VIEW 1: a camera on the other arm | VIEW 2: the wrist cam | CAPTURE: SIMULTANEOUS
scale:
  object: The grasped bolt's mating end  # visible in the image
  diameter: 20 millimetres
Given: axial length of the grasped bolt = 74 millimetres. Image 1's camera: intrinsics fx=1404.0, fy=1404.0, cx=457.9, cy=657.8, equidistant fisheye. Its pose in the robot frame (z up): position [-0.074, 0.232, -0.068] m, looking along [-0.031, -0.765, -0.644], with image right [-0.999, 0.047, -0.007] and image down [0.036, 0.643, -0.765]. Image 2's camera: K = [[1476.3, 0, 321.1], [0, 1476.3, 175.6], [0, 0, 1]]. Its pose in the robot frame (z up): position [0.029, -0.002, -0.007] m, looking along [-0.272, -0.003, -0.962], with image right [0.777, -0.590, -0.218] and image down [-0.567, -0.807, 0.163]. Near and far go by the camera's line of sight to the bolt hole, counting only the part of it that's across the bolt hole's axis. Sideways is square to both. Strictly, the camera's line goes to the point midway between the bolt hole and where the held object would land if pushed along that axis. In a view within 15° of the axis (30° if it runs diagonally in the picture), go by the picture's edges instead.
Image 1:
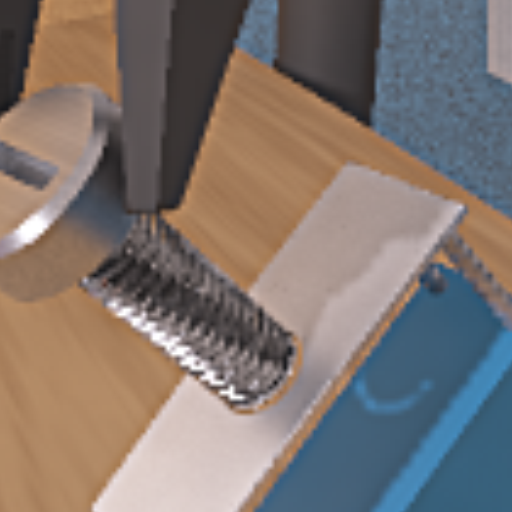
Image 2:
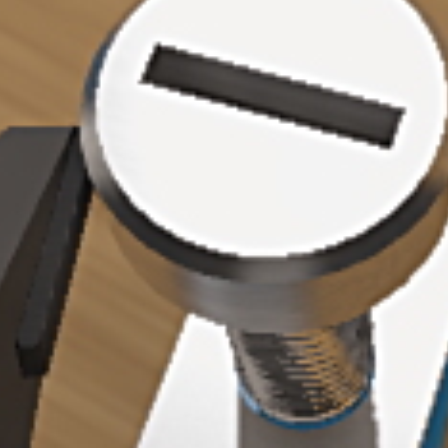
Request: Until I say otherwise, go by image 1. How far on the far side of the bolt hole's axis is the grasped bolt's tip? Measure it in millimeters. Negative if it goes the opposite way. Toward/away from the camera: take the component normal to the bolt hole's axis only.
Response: 0.0
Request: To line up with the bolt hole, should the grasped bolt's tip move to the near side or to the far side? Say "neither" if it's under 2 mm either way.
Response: neither
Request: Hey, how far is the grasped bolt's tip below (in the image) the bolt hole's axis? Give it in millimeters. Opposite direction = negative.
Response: 0.0
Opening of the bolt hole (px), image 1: (260, 370)
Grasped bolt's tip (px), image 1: (259, 369)
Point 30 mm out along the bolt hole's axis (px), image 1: (172, 295)
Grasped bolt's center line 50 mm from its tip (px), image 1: (104, 237)
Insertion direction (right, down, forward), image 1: [0.46, 0.34, 0.82]
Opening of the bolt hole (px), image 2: (305, 360)
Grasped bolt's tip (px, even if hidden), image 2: (304, 359)
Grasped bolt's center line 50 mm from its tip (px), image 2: (284, 203)
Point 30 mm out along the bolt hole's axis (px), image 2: (294, 277)
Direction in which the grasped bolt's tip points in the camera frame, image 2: [0.03, 0.46, 0.89]
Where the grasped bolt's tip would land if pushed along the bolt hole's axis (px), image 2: (305, 360)
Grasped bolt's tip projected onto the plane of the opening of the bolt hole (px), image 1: (260, 370)
